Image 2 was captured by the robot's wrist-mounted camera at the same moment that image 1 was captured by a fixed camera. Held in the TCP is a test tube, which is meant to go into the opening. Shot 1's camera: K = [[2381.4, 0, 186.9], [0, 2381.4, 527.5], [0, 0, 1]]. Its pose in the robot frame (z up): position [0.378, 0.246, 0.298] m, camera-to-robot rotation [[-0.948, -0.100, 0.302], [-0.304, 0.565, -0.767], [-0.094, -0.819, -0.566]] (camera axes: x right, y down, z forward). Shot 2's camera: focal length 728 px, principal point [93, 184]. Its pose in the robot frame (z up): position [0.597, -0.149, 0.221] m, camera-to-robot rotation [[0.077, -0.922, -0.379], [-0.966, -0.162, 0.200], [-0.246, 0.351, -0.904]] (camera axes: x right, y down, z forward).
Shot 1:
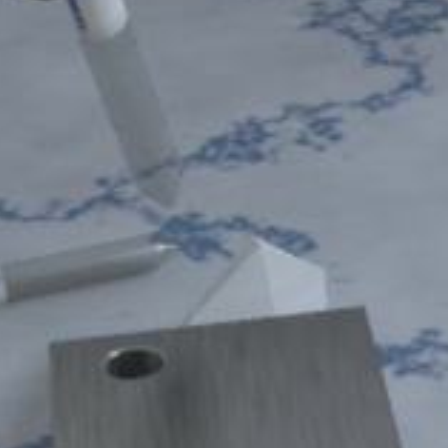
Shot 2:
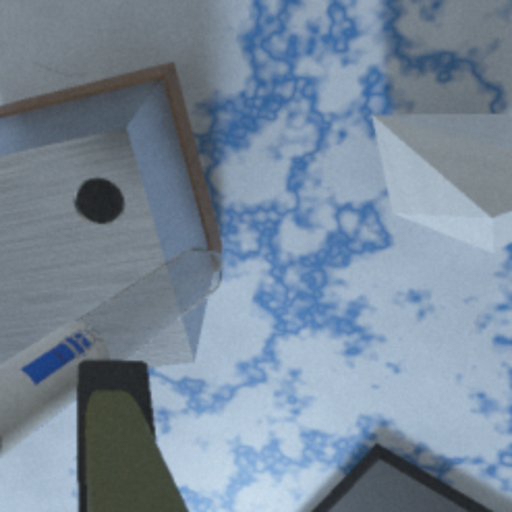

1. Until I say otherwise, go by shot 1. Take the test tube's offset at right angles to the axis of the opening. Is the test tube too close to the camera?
No.

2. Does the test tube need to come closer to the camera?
Yes.

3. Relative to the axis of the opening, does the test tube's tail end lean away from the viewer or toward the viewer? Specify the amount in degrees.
Toward, 17.6°

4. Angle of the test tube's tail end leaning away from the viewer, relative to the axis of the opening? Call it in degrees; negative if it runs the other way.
-17.6

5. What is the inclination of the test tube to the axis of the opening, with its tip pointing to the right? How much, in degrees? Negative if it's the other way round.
10.8

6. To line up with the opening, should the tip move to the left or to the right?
Left

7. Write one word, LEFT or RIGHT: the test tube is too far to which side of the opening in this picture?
RIGHT
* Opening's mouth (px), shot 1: [134, 362]
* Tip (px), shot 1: [170, 204]
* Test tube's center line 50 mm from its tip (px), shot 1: [98, 14]
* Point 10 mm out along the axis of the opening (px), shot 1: [128, 316]
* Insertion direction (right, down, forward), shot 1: [0.09, 0.82, 0.57]
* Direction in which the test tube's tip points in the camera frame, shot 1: [0.25, 0.58, 0.78]
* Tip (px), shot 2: [217, 258]
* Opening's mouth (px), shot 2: [99, 202]
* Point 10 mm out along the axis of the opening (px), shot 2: [88, 219]
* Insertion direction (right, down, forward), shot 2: [0.25, -0.35, 0.90]
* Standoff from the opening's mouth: 0.0184 m
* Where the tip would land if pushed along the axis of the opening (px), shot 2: [225, 222]
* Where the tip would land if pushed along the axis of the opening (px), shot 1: [179, 286]
